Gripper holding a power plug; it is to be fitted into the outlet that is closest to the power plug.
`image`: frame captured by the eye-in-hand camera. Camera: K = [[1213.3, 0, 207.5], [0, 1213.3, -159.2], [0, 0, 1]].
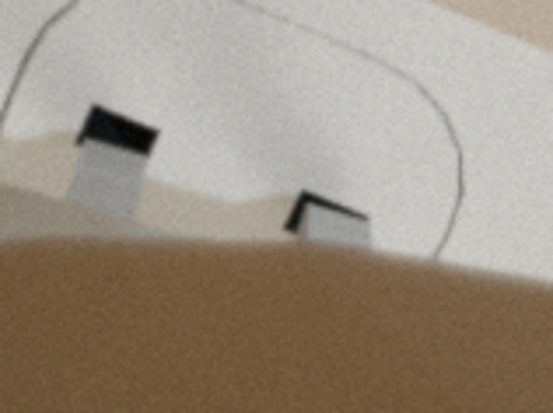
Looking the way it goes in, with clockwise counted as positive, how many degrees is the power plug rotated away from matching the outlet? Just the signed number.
-7
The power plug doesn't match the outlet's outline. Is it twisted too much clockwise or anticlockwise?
anticlockwise
